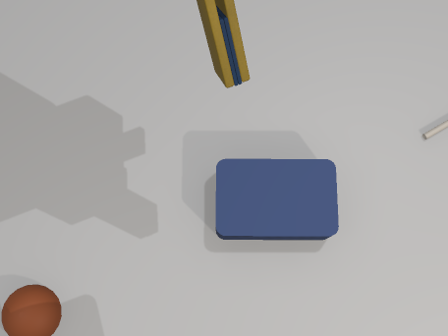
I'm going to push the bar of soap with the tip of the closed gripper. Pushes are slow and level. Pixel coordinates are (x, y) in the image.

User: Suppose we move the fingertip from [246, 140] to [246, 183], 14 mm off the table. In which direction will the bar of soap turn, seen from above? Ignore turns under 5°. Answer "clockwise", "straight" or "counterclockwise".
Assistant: counterclockwise
